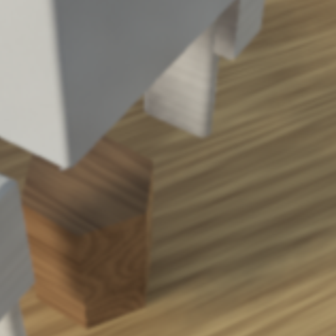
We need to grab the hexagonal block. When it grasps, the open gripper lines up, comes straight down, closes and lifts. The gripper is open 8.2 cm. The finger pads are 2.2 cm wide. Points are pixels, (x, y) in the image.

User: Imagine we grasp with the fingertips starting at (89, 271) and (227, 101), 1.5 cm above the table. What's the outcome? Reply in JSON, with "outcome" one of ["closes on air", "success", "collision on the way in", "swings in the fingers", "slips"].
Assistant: {"outcome": "collision on the way in"}
